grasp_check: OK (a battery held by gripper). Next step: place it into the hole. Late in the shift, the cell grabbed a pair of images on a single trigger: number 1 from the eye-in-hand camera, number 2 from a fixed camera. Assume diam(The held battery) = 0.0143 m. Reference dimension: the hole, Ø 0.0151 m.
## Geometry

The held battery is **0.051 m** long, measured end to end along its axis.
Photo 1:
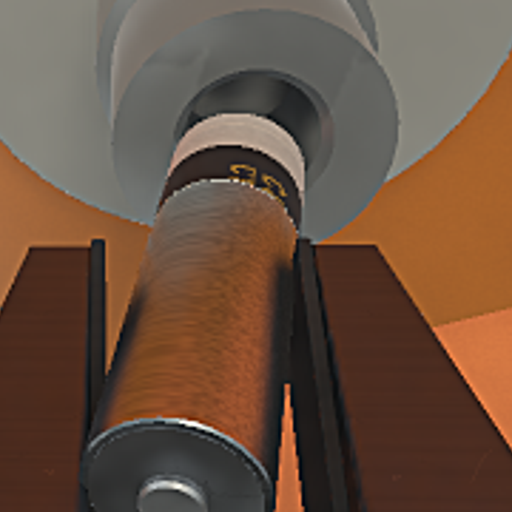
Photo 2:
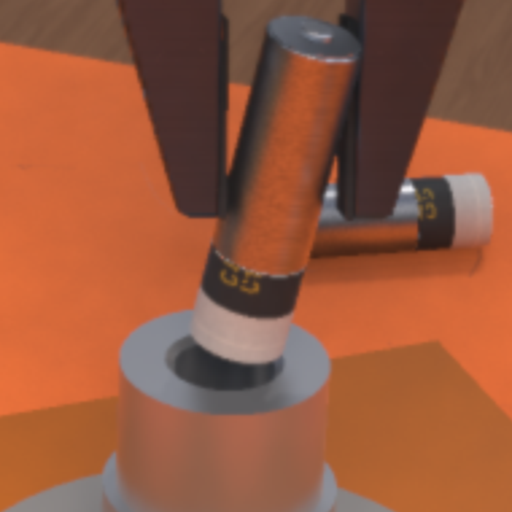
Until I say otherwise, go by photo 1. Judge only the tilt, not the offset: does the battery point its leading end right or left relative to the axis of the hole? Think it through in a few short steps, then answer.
Leading end at (237, 170)
50 mm back along its center line: (173, 497)
If it were straight, that would be at (307, 508)
The difference has a component of 127.8 px left
At about 14.12 px/mm, that's 127.8 / 14.12 = 9.1 mm
Its back end leans asin(9.1 / 50) = 10° that way, so its leading end points right
=> Right
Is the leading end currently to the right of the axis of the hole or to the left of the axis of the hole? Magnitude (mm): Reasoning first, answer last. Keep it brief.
Leading end at (237, 170), hole at (252, 143)
Gap along the axis ≈ 2.3 mm
Pushed straight in, it lands at (235, 160)
Its miss has a component of 20.6 px left
Scale that way ≈ 9.25 px/mm
Offset = 20.6 / 9.25 = 2.2 mm
=> 2.2 mm left
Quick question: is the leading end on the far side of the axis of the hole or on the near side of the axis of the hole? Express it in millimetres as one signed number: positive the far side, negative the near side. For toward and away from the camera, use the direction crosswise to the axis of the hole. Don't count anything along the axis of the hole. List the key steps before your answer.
Photo 1: leading end at (237, 170), hole at (252, 143)
Photo 2: leading end at (236, 339), hole at (224, 360)
Let g be the gap along the axis, d the offset away from photo 1's camera, and s the offset to the right in photo 1
s ≈ -2.2 mm
In photo 1 it looks 2.5 mm out along the axis: 0.47 g + 0.88 d + 0.02 s = 2.5
In photo 2 it looks 3.1 mm out along the axis: 0.86 g + 0.48 d - 0.16 s = 3.1
Solving: g = 2.3 mm, d = 1.7 mm
=> 1.7
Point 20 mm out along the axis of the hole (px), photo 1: (276, 239)
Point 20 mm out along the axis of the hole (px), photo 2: (229, 239)
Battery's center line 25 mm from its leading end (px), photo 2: (275, 191)
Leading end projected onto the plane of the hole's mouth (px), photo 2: (235, 352)
